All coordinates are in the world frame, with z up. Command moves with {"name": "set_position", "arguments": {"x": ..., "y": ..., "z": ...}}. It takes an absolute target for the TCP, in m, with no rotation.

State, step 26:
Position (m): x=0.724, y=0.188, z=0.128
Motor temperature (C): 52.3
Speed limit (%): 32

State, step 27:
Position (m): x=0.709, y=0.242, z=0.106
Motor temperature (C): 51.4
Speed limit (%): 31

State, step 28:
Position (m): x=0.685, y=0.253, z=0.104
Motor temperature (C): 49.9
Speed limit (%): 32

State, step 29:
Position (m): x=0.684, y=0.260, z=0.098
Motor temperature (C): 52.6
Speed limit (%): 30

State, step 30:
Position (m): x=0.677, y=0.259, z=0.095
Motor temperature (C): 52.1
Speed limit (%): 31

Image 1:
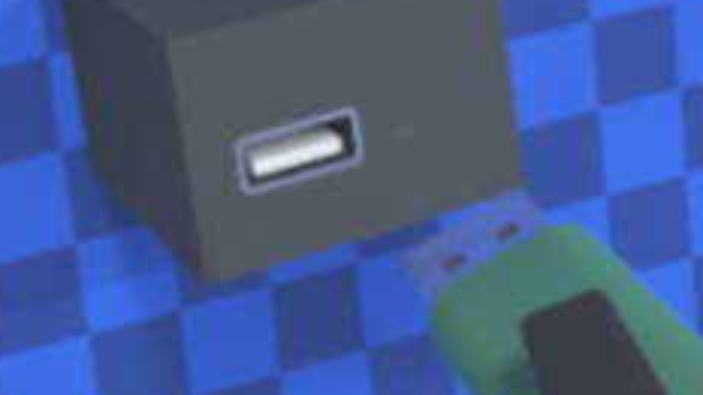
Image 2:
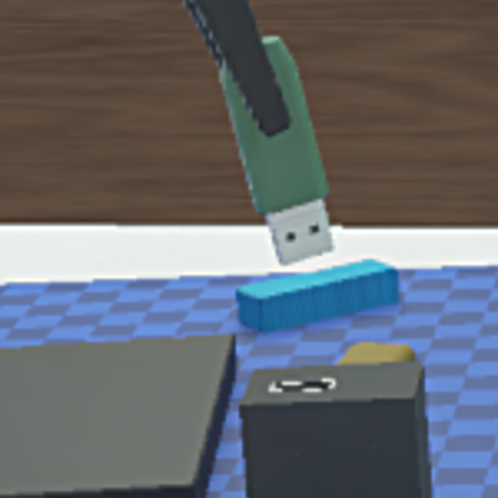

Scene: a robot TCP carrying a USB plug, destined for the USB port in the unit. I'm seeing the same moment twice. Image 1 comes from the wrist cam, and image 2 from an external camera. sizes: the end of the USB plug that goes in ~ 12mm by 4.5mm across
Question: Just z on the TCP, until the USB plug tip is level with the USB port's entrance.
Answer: {"name": "set_position", "arguments": {"x": 0.677, "y": 0.259, "z": 0.067}}

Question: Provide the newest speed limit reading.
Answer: 31%

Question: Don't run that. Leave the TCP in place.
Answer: {"name": "set_position", "arguments": {"x": 0.677, "y": 0.259, "z": 0.095}}
